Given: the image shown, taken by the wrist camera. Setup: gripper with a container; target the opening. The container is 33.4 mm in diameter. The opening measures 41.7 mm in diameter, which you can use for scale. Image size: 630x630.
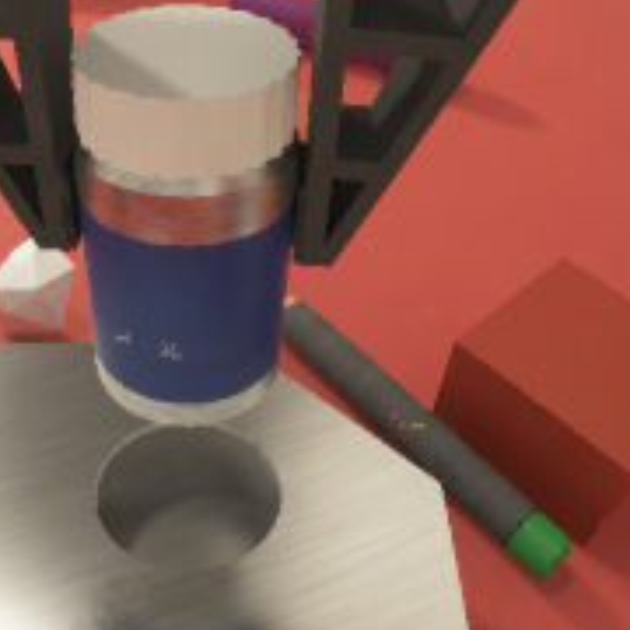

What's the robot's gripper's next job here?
It's lined up and straight, so slide it straight in.

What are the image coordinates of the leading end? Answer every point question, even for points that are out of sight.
(188, 363)

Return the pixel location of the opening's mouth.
(188, 490)

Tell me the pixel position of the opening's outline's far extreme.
(188, 418)

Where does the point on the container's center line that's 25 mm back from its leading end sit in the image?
(187, 258)

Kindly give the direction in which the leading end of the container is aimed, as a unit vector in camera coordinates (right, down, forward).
[0.03, 0.68, 0.74]

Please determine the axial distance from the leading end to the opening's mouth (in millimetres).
40 mm

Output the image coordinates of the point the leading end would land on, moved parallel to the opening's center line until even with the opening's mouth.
(188, 488)
